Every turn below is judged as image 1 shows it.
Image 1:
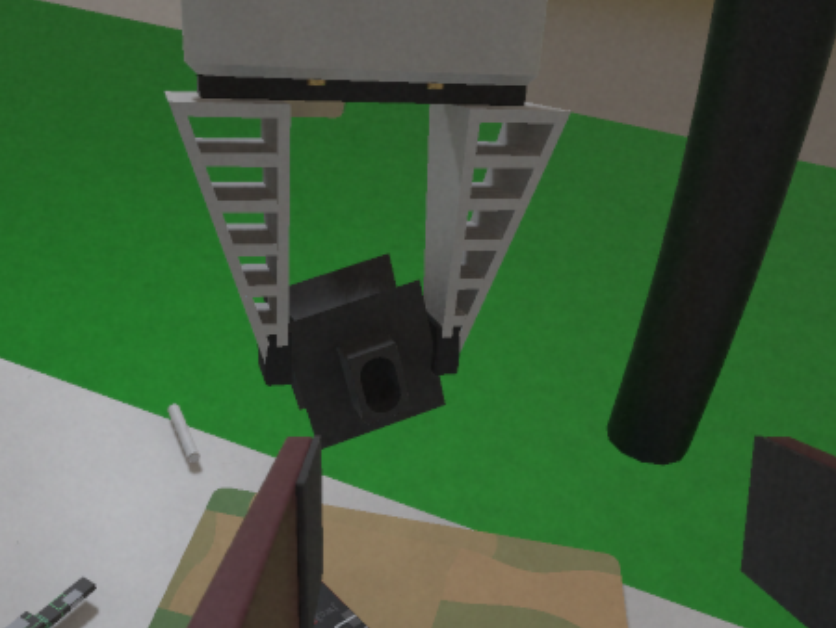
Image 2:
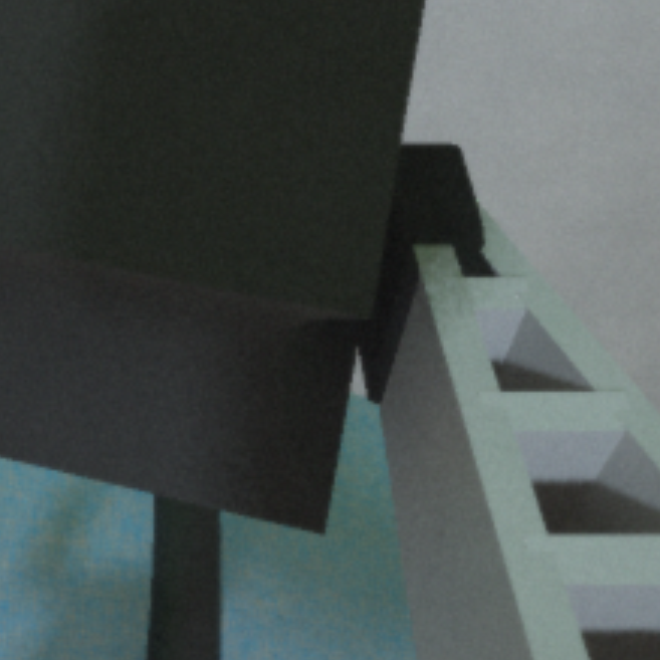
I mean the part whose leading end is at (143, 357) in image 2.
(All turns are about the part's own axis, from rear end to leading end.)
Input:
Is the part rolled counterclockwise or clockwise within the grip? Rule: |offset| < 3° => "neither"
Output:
counterclockwise
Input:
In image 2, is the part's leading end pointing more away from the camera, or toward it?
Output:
away
